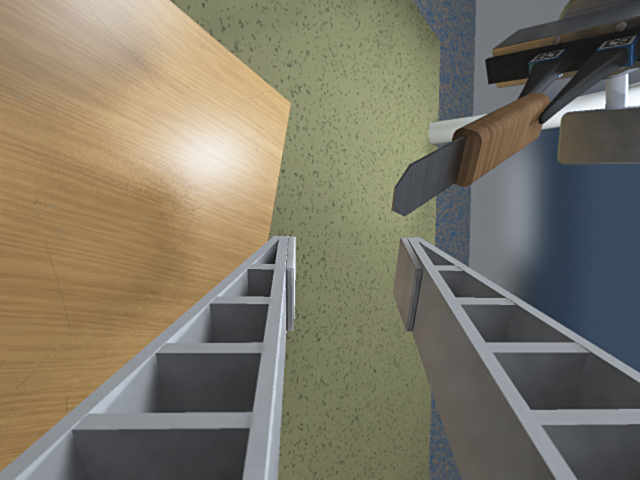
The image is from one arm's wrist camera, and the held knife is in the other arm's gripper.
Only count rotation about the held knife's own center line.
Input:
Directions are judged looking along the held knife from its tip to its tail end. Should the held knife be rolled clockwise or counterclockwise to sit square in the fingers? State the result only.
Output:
counterclockwise
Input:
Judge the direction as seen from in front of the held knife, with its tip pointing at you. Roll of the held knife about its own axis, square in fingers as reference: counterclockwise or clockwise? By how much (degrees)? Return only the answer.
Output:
17.9° clockwise
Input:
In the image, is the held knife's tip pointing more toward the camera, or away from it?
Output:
toward
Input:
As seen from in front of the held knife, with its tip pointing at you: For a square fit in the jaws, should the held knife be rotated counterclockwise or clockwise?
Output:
counterclockwise
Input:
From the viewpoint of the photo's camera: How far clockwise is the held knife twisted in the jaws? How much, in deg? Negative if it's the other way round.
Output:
17.9
